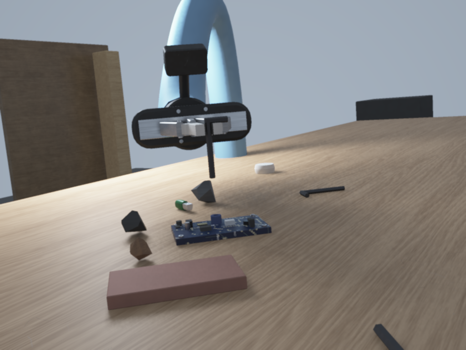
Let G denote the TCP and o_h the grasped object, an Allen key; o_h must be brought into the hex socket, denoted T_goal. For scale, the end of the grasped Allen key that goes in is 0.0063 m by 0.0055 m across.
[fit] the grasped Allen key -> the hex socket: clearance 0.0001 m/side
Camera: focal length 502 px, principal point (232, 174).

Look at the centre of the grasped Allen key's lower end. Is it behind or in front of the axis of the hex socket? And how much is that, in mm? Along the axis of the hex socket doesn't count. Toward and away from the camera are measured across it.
Can't tell exactly from this view: probably between 16 mm in front and 4 mm behind. A closer look or another angle would help.
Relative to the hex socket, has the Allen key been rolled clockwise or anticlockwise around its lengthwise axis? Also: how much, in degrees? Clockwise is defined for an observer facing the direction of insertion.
Can't tell exactly from this view: somewhere between 53° clockwise and 22° anticlockwise. A closer look or another angle would help.
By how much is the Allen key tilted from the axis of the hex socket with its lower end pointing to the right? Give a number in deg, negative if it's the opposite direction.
0
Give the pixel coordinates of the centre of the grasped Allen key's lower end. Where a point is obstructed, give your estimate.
(212, 178)
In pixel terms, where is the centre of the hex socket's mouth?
(215, 215)
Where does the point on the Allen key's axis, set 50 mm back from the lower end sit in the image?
(208, 129)
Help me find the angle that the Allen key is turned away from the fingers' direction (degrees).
90°
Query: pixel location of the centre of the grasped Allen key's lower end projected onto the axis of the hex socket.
(212, 178)
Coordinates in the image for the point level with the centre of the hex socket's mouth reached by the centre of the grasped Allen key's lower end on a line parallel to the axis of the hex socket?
(215, 215)
